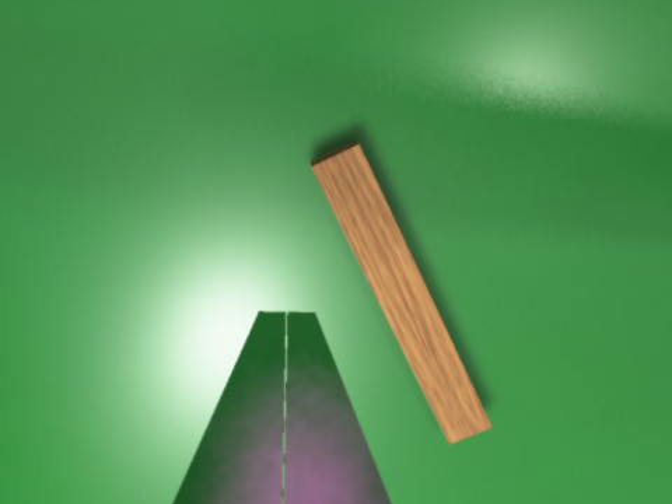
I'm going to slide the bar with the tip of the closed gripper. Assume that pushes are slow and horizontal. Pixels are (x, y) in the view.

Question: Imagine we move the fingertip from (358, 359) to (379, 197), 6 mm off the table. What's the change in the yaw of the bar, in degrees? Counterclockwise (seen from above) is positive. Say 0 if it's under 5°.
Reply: -15
